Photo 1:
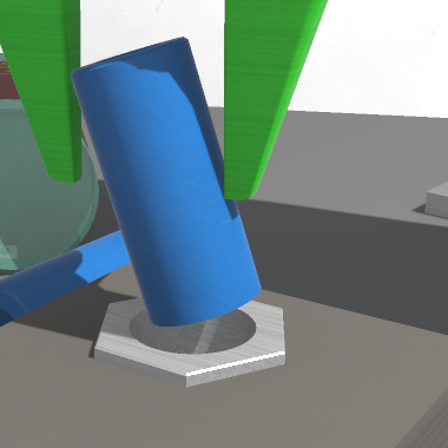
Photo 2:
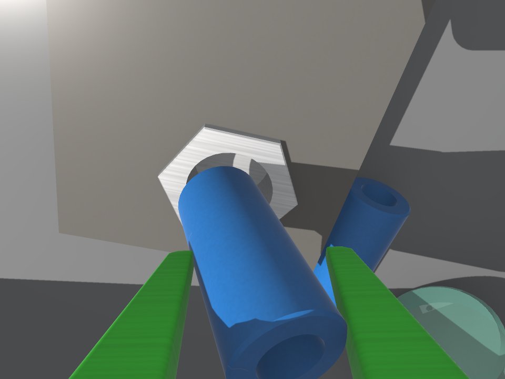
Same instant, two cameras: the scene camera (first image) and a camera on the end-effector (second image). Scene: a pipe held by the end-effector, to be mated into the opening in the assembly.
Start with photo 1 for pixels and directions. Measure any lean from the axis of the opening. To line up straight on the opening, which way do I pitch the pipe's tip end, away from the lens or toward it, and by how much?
Away from the lens, 6.6°
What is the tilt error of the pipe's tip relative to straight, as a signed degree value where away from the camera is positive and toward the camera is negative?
-6.6°
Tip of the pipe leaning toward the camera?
Yes
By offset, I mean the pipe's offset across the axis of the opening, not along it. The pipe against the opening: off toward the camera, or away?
toward the camera
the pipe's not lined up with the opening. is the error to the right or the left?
to the right
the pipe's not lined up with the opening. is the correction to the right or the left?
to the left
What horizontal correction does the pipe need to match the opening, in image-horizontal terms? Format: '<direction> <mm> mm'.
left 2.6 mm
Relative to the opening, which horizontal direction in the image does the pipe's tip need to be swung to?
Left
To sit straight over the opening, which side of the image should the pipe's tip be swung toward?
Left
